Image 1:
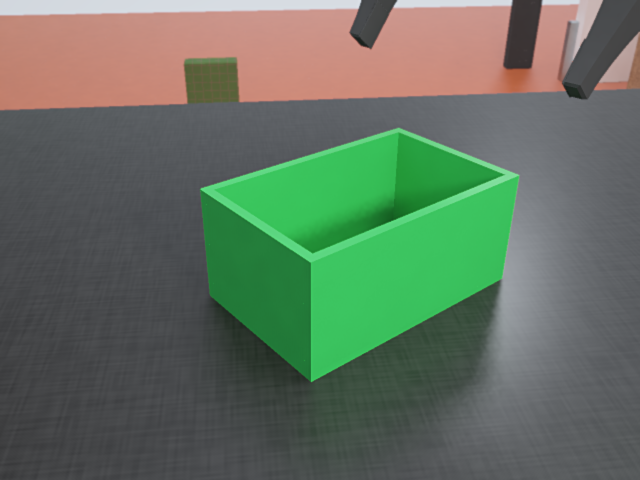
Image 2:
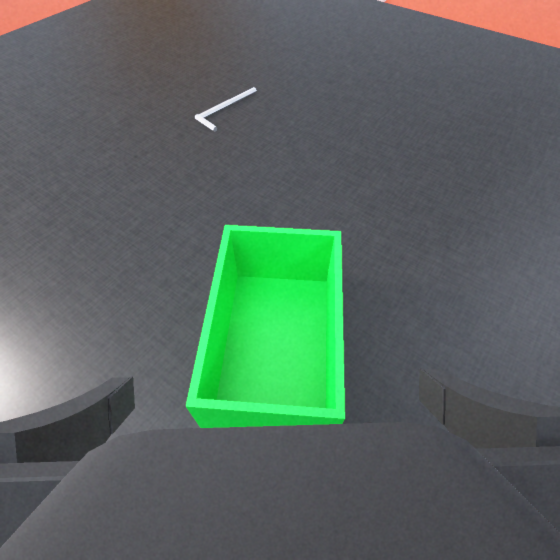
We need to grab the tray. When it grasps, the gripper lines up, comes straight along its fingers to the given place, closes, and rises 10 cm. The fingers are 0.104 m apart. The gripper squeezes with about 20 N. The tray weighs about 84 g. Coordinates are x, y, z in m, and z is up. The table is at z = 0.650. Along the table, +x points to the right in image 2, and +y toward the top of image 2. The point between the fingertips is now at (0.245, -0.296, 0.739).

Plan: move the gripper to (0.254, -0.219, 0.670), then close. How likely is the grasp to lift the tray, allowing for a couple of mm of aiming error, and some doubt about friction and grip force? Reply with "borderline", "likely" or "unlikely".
likely
